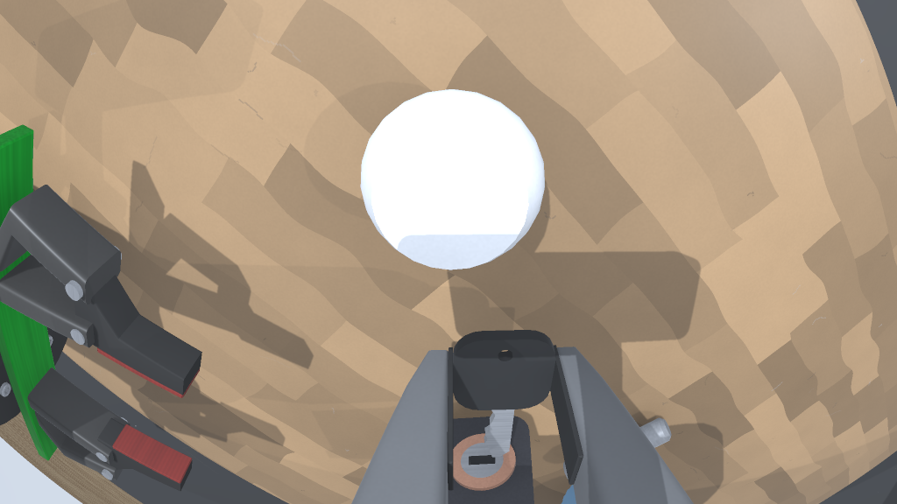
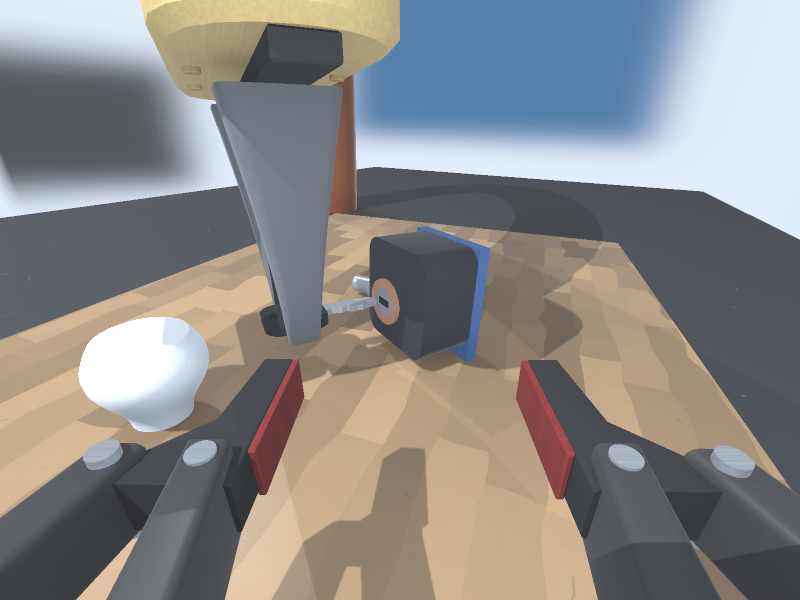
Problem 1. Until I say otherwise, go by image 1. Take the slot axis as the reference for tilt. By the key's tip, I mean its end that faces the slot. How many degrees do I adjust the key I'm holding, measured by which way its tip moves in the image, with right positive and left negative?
8°
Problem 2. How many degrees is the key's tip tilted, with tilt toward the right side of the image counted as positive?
-8°
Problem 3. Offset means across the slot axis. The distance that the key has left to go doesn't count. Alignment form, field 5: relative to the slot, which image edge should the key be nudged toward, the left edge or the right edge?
Left edge
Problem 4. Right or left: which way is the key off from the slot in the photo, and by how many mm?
Right, 5 mm
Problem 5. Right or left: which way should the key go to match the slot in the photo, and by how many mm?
Left, 5 mm
